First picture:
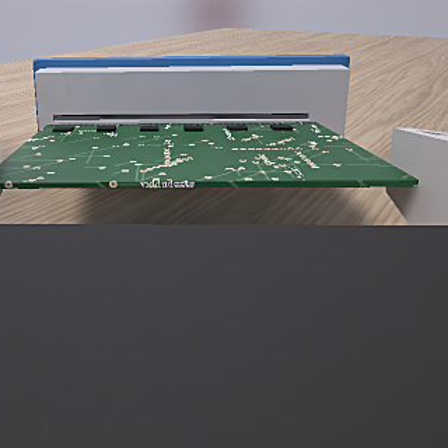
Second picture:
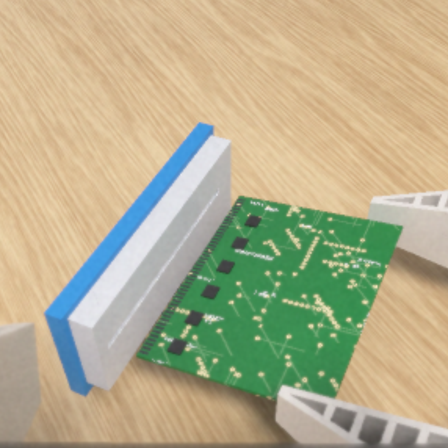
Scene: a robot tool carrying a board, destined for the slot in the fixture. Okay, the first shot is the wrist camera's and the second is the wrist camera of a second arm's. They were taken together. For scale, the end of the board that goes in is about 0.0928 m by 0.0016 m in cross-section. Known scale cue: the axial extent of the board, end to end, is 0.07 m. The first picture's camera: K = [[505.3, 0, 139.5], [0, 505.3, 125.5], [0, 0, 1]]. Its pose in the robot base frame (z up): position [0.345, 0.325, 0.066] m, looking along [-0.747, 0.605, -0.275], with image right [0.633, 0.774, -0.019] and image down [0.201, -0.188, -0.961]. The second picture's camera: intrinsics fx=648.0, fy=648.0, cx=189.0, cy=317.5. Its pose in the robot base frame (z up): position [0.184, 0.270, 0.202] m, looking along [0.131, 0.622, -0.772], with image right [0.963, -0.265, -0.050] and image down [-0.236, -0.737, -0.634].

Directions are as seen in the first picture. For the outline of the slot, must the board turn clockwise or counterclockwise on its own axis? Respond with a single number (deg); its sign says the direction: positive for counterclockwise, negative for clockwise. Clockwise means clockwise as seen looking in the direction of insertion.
0

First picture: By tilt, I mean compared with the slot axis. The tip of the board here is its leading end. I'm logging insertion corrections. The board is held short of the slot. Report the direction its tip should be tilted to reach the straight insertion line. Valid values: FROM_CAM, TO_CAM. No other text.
TO_CAM

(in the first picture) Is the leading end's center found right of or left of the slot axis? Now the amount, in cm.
0.0 cm

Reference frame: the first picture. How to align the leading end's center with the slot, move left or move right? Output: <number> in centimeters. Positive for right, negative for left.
0.0

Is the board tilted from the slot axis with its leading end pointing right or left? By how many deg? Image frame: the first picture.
Left, 1°

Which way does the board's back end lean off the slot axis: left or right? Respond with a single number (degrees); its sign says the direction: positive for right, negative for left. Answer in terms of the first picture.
1

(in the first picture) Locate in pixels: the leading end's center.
(180, 125)

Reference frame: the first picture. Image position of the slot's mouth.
(179, 117)

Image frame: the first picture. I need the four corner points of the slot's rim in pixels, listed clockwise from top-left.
(59, 115), (303, 113), (303, 119), (59, 120)

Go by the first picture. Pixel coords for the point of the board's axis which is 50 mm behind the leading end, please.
(189, 161)

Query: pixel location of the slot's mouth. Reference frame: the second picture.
(169, 260)

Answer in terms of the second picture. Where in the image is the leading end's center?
(192, 268)

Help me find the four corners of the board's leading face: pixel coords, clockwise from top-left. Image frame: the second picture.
(237, 198), (237, 201), (139, 352), (138, 350)

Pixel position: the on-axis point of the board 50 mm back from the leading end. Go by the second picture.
(316, 298)

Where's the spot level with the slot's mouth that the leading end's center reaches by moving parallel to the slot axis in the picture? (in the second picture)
(169, 260)

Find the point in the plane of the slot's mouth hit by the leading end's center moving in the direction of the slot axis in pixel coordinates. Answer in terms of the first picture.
(179, 117)
